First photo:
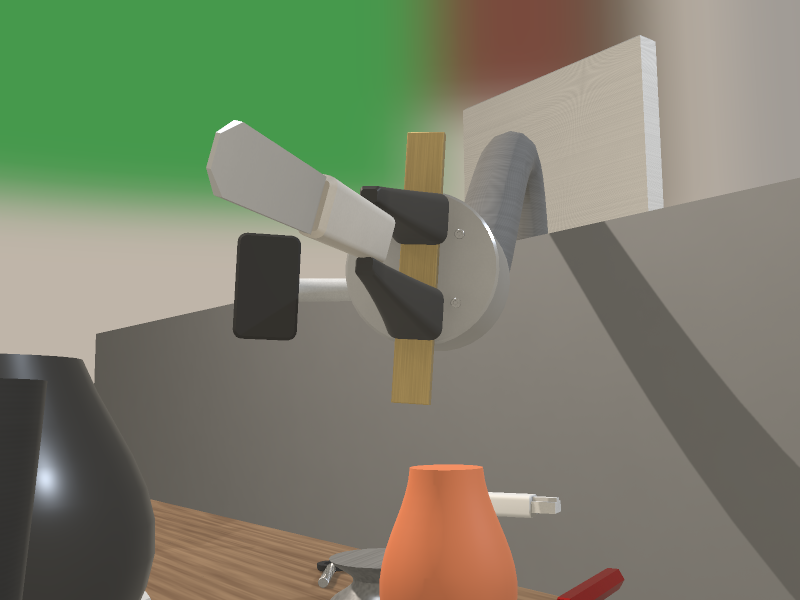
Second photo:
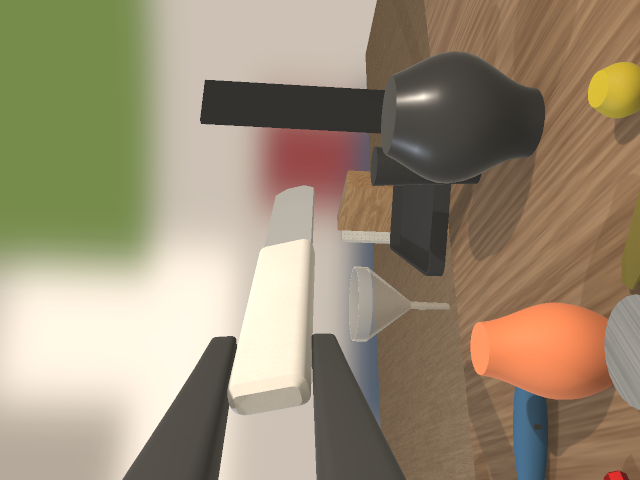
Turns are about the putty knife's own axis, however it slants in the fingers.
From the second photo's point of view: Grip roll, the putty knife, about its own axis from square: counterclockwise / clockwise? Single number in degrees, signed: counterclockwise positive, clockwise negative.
13
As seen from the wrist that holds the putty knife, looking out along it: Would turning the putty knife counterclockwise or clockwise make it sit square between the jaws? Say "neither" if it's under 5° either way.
Clockwise
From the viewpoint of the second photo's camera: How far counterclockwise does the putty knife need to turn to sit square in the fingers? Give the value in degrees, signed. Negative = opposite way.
-13
